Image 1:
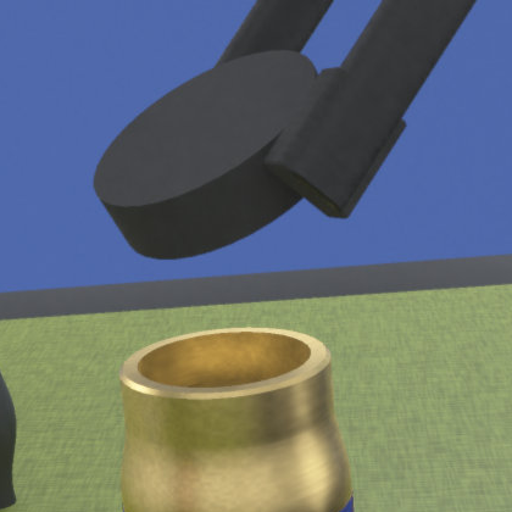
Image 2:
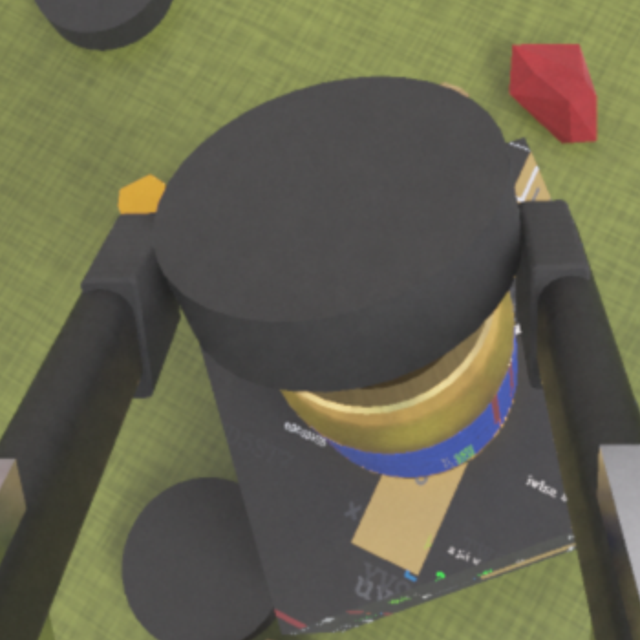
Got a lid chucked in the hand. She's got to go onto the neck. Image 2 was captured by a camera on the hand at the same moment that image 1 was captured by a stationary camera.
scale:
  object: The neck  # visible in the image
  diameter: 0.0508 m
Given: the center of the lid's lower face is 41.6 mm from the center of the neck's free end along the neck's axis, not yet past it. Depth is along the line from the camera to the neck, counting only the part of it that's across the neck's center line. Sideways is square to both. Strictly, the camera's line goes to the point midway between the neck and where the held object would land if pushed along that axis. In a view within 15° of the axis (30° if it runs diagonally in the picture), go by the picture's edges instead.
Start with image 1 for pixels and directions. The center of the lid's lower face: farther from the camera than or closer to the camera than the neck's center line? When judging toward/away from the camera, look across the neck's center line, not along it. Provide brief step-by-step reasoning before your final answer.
Image 1: leading end at [231, 180], neck at [223, 358]
Image 2: leading end at [351, 257], neck at [369, 286]
Let g be the gap along the axis, d the offset away from image 1's camera, and s the offset to the right in image 1
s ≈ 5.6 mm
In image 1 it looks 41.2 mm out along the axis: 0.95 g + 0.31 d = 41.2
In image 2 it looks 5.6 mm out along the axis: 0.31 g - 0.72 d - 0.62 s = 5.6
Solving: g = 41.6 mm, d = 5.3 mm
So: Farther

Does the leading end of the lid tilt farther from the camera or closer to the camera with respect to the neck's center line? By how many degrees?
Farther, 18 deg

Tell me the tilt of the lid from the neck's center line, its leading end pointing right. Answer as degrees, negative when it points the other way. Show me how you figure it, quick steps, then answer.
Leading end at [231, 180]
10 mm back along its center line: [211, 145]
If it were straight, that would be at [227, 137]
The difference has a component of 16.6 px left
At about 4.38 px/mm, that's 16.6 / 4.38 = 3.8 mm
Its tail end leans asin(3.8 / 10) = 22° that way, so its leading end points right
So: 22
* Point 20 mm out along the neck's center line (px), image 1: [215, 277]
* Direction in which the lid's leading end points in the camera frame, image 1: [0.51, 0.70, 0.50]
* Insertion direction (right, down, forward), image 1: [0.12, 0.94, 0.30]
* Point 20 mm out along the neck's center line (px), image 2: [354, 256]
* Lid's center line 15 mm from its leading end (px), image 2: [328, 189]
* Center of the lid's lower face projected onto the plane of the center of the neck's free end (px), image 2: [382, 321]
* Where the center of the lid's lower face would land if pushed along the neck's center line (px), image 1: [245, 349]

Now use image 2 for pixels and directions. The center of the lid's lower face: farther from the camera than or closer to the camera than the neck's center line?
Closer

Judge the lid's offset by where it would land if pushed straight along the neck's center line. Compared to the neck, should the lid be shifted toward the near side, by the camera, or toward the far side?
Toward the far side, 7.8 mm.
